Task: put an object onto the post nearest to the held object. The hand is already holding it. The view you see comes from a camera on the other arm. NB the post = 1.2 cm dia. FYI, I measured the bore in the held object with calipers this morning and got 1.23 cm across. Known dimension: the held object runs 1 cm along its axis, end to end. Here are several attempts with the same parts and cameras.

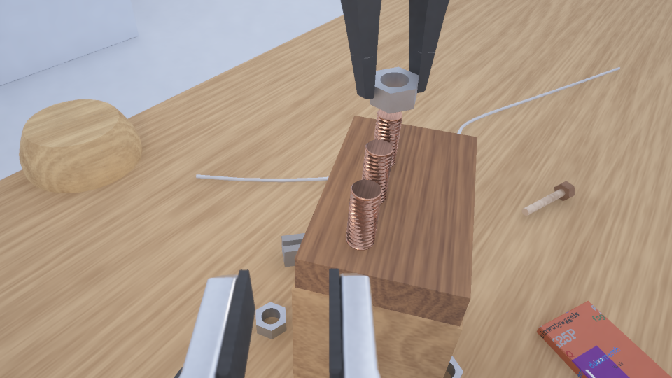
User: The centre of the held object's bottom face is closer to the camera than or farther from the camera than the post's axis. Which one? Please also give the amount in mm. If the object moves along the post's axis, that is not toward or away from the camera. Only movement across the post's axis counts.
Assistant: Closer, 2 mm
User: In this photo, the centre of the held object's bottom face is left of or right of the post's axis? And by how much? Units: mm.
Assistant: Right, 1 mm

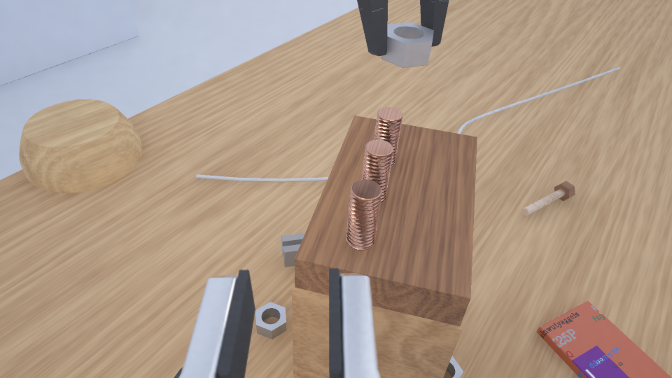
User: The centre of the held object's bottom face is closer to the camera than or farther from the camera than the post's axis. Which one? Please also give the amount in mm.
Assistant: Closer, 2 mm
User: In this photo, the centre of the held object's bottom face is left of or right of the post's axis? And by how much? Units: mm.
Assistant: Right, 3 mm
